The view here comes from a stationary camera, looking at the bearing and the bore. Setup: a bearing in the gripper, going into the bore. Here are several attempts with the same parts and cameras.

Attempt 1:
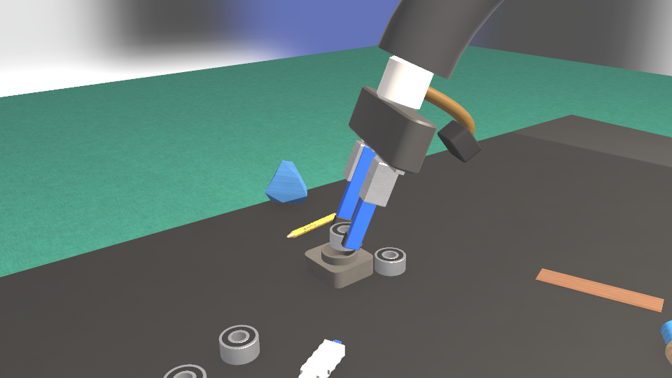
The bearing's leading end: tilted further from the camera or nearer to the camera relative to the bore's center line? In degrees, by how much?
Further, 1 deg

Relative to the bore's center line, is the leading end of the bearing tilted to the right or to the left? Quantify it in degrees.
0 deg

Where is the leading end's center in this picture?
(346, 243)

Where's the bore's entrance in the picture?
(339, 249)

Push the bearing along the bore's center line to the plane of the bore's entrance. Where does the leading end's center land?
(346, 251)

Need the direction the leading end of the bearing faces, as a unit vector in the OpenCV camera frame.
[0.01, 0.92, 0.39]

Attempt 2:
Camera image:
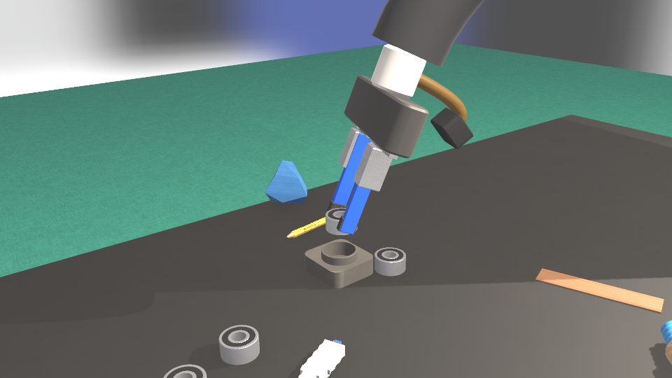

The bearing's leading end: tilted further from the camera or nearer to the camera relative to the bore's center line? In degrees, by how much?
0 deg

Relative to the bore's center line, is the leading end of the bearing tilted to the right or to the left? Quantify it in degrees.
0 deg

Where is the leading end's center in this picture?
(341, 228)

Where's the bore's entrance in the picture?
(339, 249)

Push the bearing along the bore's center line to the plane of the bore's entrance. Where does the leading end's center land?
(341, 243)

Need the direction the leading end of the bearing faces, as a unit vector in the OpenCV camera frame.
[0.02, 0.92, 0.38]

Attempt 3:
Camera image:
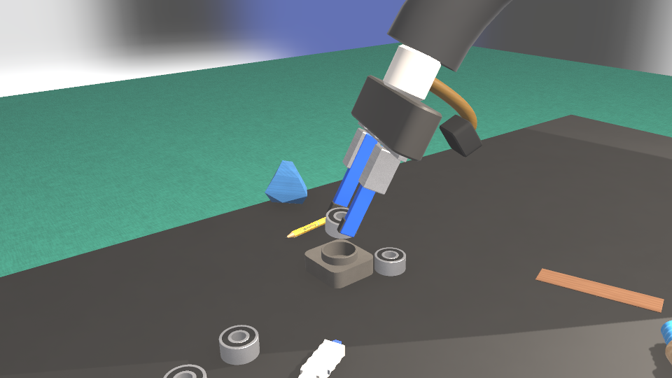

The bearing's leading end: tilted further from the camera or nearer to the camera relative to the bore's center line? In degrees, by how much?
Further, 8 deg

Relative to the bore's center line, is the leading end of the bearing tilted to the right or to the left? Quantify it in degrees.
Left, 5 deg

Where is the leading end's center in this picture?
(341, 229)

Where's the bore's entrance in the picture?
(339, 249)

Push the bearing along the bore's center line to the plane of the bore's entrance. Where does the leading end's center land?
(341, 249)

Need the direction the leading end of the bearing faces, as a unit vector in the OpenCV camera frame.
[-0.06, 0.86, 0.51]

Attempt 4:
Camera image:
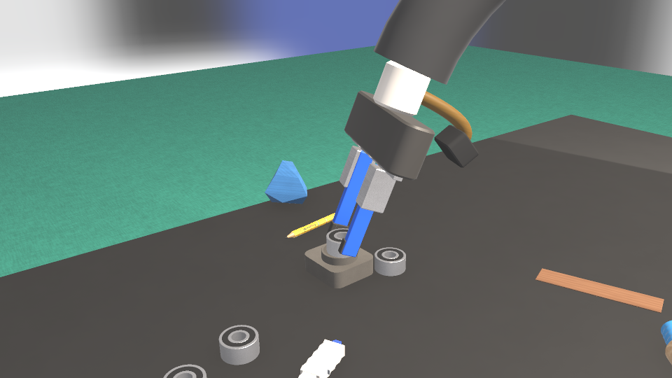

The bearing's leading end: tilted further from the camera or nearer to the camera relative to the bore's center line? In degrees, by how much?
0 deg

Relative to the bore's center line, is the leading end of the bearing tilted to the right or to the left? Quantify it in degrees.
0 deg

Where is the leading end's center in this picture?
(343, 249)

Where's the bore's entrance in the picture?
(339, 249)

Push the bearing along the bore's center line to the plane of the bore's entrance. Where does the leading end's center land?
(343, 255)

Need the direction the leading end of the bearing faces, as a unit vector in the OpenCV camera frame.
[0.02, 0.92, 0.38]

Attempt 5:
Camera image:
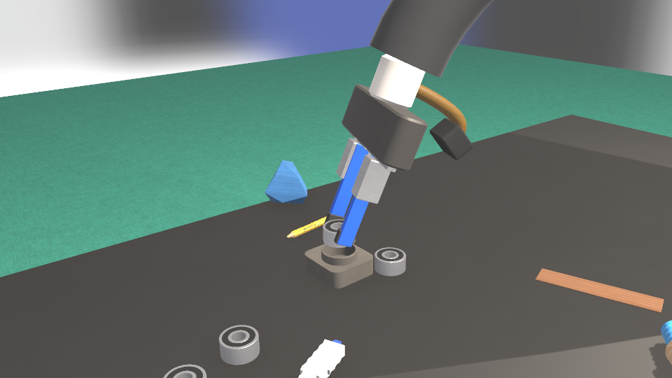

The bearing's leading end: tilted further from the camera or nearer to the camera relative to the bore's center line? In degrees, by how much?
0 deg

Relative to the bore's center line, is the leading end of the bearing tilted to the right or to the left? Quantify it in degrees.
0 deg

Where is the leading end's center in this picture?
(339, 240)

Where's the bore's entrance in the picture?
(339, 249)

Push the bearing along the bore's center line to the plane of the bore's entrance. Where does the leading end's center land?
(339, 249)

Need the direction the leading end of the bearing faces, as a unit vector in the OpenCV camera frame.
[0.02, 0.92, 0.38]

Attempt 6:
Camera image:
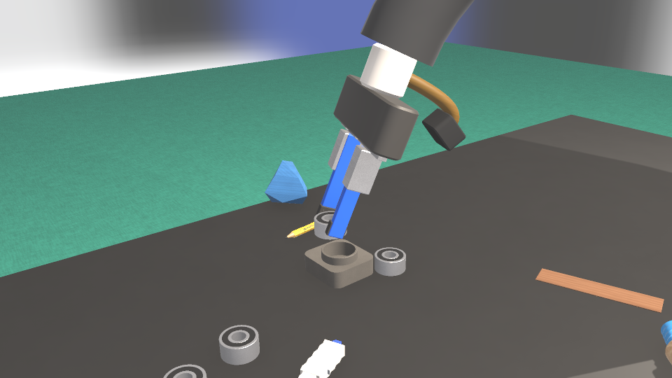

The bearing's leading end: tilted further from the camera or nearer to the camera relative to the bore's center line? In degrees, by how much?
0 deg

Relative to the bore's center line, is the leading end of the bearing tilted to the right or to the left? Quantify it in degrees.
0 deg

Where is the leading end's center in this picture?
(330, 232)

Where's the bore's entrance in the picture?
(339, 249)

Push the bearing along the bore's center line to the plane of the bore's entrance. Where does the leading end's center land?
(331, 250)

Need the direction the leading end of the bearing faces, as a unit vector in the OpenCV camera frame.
[0.02, 0.92, 0.38]

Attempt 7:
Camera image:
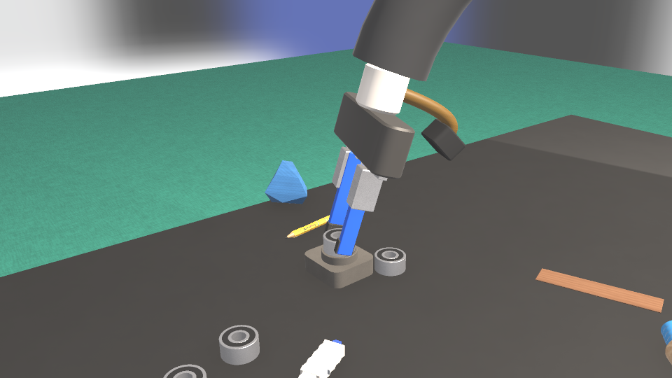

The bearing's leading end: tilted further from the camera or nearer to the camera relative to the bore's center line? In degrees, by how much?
0 deg

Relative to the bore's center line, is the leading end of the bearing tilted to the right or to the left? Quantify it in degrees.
0 deg

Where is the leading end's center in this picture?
(339, 249)

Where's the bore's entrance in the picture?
(339, 249)

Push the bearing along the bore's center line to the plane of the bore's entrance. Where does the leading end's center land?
(339, 249)

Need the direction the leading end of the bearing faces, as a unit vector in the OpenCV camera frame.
[0.02, 0.92, 0.38]

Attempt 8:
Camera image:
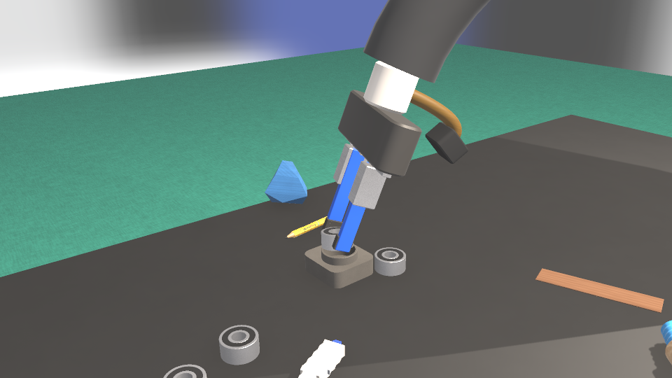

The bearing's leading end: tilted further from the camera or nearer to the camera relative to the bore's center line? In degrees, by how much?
Nearer, 10 deg

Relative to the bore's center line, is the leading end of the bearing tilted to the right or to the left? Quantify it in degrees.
Right, 1 deg

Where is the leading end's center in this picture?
(337, 245)

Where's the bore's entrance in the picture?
(339, 249)

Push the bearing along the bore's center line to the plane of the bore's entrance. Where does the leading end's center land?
(337, 248)

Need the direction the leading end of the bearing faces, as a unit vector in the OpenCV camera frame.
[0.03, 0.98, 0.21]
